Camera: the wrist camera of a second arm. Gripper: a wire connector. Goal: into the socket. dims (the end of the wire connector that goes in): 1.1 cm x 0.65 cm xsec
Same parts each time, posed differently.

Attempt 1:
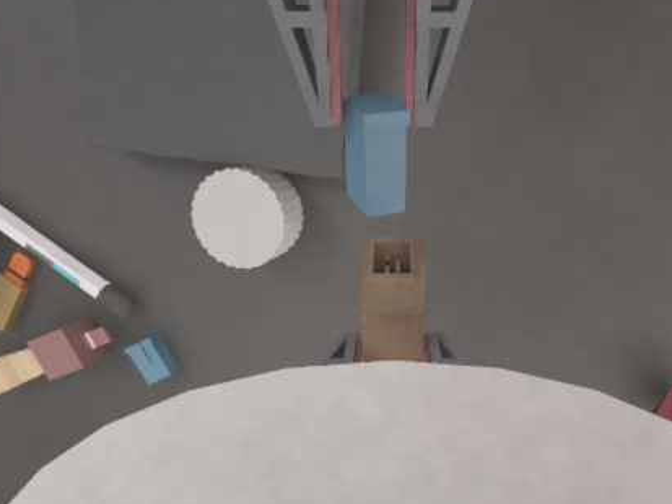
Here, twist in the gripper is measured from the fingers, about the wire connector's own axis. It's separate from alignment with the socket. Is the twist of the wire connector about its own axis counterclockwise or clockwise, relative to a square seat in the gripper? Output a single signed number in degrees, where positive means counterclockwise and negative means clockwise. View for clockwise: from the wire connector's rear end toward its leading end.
20.2

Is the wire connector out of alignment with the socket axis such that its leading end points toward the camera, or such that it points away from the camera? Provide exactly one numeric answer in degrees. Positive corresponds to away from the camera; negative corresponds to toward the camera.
-3.2

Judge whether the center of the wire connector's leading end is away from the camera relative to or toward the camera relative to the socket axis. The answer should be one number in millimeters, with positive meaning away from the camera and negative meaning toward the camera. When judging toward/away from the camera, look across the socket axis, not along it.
-3

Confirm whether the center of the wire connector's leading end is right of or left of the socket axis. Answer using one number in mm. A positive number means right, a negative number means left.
-3

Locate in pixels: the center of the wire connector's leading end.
(375,204)

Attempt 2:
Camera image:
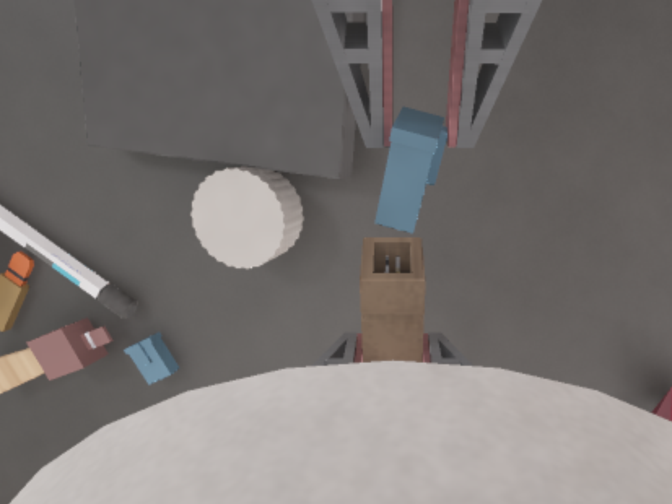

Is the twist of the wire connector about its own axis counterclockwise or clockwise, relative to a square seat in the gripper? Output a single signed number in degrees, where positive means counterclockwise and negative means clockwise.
-8.4

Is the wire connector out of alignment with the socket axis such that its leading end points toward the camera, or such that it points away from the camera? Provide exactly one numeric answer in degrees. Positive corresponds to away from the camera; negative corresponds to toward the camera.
-0.6

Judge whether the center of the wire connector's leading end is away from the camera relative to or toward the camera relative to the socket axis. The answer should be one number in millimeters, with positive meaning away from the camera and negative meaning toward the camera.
-2

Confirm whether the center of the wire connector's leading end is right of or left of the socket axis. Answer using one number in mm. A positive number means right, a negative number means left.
1

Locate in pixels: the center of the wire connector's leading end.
(398,216)

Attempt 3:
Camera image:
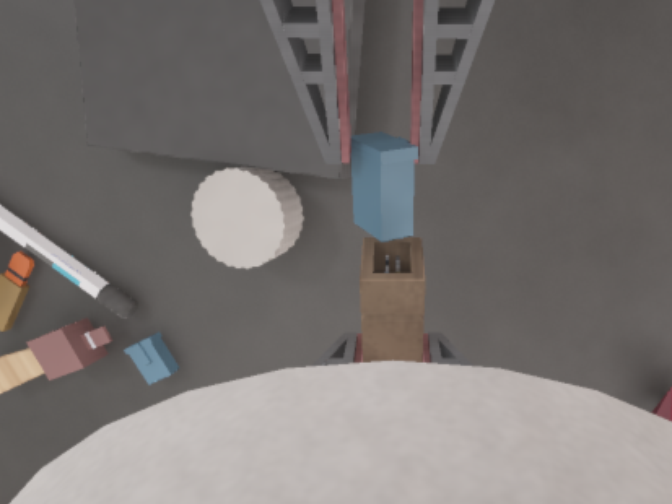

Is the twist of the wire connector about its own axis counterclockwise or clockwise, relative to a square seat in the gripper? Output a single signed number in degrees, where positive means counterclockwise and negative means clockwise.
29.5

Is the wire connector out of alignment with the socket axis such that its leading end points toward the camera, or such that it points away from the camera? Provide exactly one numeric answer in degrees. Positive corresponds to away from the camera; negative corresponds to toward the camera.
-5.4

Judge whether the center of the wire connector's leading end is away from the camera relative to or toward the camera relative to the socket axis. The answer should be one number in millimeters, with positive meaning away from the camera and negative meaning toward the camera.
4

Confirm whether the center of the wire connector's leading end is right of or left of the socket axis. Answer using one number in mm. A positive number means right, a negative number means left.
-2

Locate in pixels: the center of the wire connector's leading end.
(382,230)

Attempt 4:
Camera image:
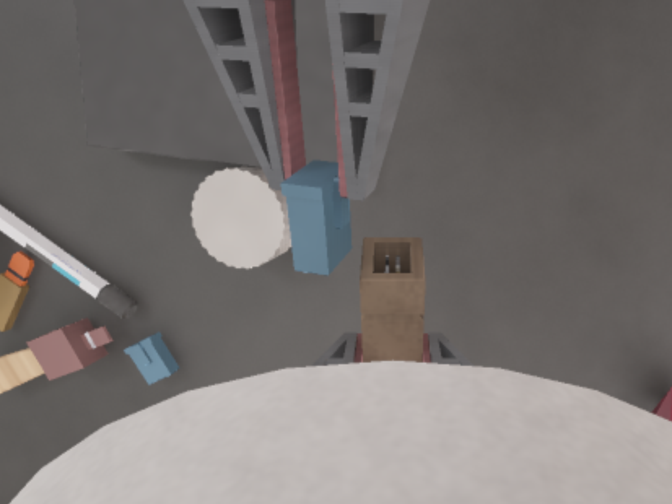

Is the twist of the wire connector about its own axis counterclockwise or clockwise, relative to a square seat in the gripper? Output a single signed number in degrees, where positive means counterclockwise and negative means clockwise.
0.0

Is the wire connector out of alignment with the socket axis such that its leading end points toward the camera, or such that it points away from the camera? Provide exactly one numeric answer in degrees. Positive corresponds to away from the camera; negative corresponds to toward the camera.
-2.8

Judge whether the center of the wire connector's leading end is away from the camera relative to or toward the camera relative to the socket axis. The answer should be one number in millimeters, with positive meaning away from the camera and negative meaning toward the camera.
-1

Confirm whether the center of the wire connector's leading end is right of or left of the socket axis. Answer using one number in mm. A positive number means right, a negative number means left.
-12

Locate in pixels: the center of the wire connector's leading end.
(324,260)

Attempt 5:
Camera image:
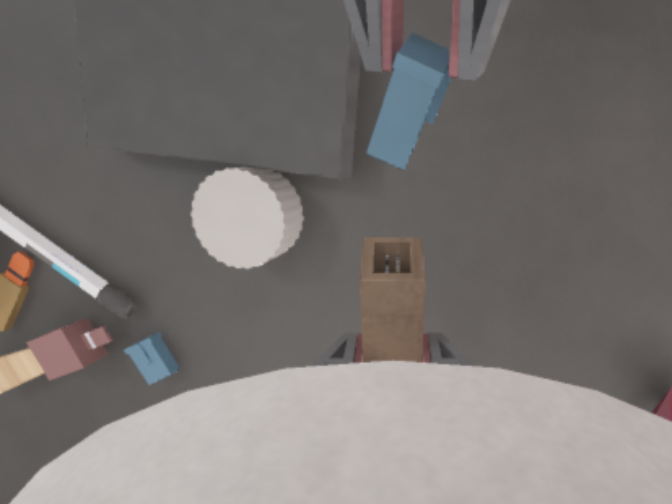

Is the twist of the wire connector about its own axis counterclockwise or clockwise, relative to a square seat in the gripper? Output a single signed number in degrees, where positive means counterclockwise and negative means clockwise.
8.8

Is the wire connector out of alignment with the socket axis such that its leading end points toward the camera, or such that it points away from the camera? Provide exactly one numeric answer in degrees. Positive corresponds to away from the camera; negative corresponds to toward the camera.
6.0

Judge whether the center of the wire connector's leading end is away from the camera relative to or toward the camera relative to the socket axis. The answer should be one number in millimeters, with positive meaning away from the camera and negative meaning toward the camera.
2

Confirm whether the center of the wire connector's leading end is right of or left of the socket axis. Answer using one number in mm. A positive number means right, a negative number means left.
0

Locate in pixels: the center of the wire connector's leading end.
(391,150)
